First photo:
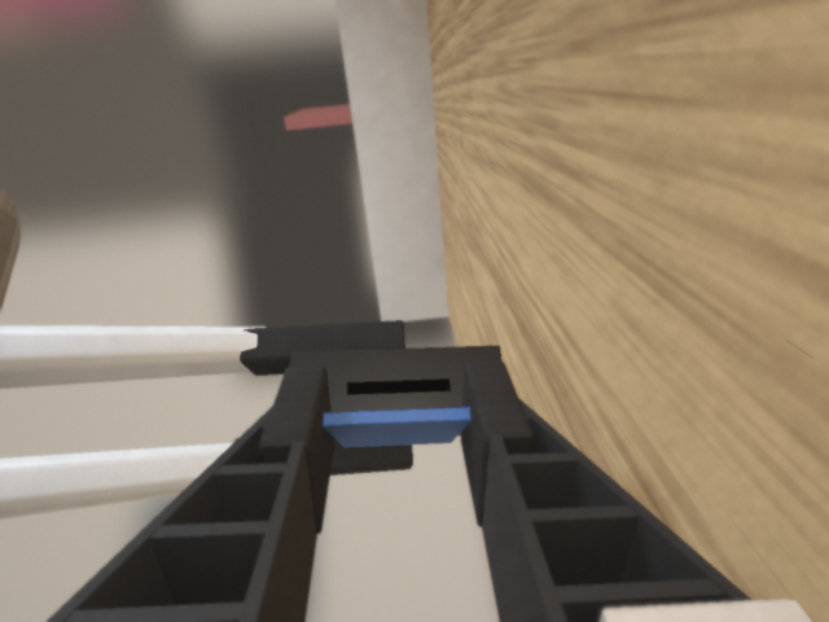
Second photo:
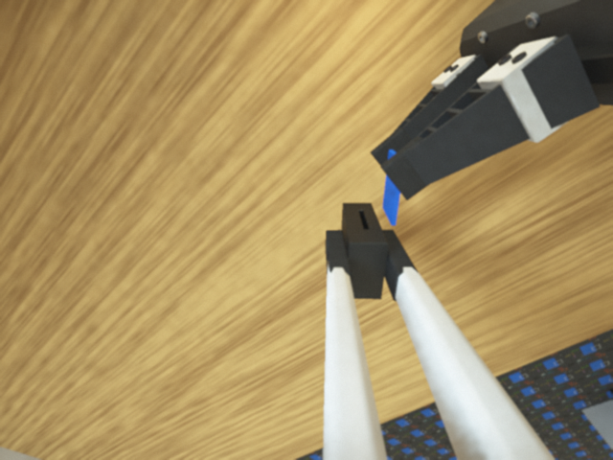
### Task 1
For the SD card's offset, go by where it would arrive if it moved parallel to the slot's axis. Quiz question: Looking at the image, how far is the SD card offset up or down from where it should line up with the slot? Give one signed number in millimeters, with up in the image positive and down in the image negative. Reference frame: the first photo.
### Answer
-13 mm
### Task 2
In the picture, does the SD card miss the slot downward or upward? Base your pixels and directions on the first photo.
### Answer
It misses downward in the picture.
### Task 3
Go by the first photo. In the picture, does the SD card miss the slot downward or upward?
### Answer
It misses downward in the picture.
